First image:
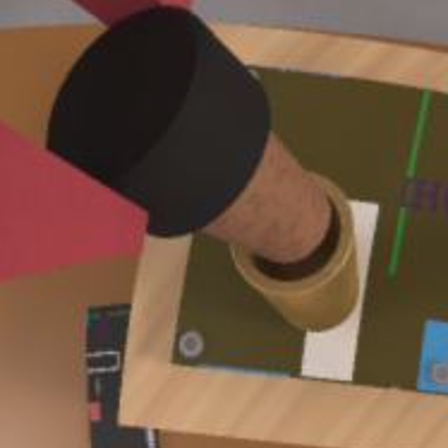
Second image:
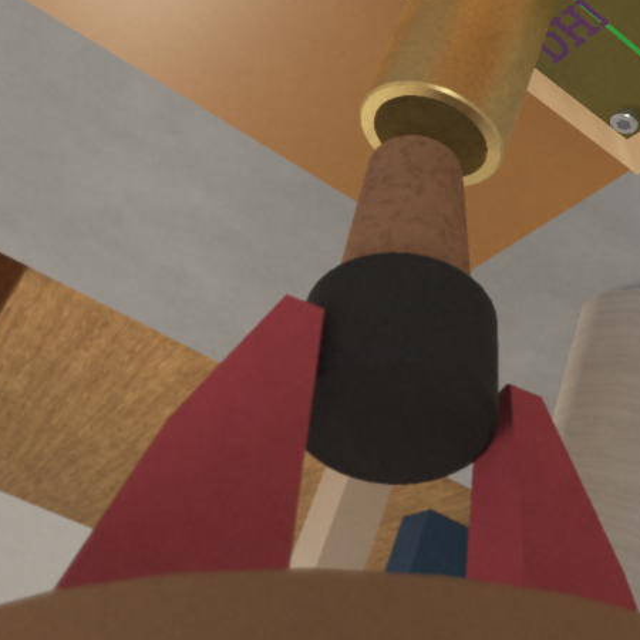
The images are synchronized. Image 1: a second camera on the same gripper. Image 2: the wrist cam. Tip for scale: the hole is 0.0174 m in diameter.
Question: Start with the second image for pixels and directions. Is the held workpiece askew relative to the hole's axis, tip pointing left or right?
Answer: Left

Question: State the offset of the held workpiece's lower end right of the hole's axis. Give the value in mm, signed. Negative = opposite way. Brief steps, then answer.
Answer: Tip at (414, 175), hole at (430, 138)
Gap along the axis ≈ 6.6 mm
Pushed straight in, it lands at (428, 141)
Its miss has a component of 0.9 px left
Scale that way ≈ 6.87 px/mm
Offset = 0.9 / 6.87 = 0.1 mm
=> -0.1

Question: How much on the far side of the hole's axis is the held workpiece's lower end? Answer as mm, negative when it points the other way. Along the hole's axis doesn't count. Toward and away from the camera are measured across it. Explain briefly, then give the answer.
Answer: The second image: tip at (414, 175), hole at (430, 138)
The first image: tip at (291, 221), hole at (291, 231)
Let g be the gap along the axis, d the offset away from the second image's camera, and s the offset to the right in the second image
s ≈ -0.1 mm
In the second image it looks 5.7 mm out along the axis: 0.79 g + 0.61 d = 5.7
In the first image it looks 0.7 mm across the axis (right is positive): 0.96 d + 0.26 s = 0.7
Solving: g = 6.6 mm, d = 0.8 mm
=> +0.8

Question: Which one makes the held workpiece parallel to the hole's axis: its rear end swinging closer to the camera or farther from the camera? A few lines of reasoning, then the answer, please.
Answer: If it were straight, the held workpiece would be seen about 55° from end-on
It's seen about 36° from end-on
Its rear end leans 55 - 36 = 19° closer to the camera, so its tip points farther from the camera
=> Farther

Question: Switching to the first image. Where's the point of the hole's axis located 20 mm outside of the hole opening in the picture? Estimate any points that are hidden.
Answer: (277, 200)

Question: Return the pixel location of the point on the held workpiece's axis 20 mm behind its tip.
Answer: (230, 177)

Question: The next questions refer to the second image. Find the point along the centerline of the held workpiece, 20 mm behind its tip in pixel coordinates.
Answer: (406, 268)

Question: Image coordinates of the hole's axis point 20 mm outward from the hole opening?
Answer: (387, 247)

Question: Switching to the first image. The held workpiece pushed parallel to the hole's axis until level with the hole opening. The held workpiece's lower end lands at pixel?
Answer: (295, 230)

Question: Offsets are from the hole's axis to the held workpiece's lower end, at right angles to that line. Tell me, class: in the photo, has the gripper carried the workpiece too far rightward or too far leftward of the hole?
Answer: It has carried it too far rightward.

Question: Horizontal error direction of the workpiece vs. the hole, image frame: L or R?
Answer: R

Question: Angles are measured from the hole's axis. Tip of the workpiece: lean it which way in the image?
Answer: Left

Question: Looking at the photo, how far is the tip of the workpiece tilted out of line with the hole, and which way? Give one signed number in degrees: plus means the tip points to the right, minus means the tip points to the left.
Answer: 21°
